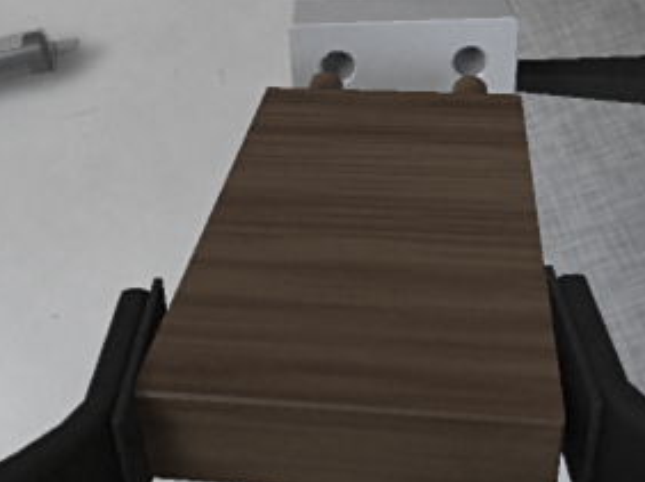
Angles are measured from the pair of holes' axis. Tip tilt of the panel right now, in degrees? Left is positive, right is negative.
-7.6°

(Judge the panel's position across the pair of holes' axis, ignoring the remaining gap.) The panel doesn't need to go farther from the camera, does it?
Yes, it does.

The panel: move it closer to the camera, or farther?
Farther

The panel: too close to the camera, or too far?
Too close

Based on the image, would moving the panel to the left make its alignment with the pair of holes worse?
Yes
